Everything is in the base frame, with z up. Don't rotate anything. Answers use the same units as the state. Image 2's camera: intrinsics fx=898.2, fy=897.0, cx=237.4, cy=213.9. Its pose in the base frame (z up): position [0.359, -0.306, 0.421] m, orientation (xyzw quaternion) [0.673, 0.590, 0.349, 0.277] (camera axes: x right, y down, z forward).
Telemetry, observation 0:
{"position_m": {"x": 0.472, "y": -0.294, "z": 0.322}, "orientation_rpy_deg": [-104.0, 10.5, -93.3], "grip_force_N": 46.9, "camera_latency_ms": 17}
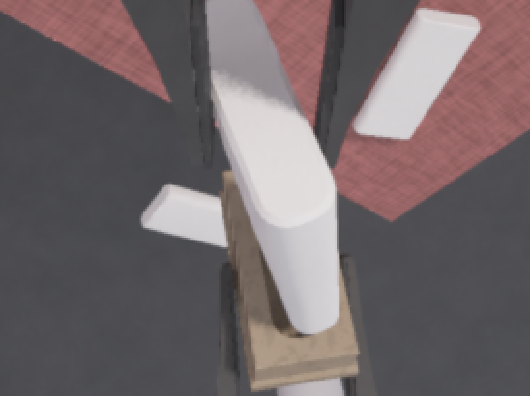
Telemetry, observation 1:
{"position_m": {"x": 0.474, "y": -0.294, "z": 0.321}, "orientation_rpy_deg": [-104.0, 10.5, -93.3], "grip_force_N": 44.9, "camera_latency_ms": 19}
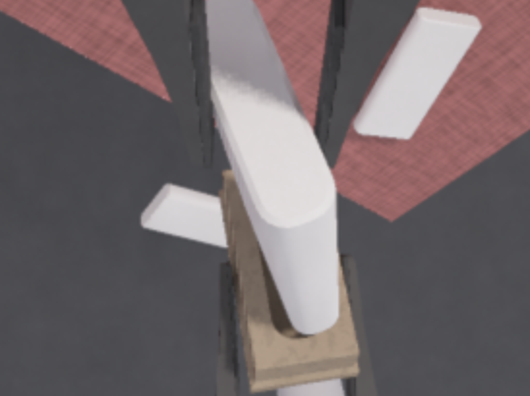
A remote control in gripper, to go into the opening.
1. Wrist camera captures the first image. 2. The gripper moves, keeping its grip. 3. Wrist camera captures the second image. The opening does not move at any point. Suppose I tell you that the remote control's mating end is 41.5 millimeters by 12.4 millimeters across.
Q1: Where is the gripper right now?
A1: {"x": 0.474, "y": -0.294, "z": 0.321}
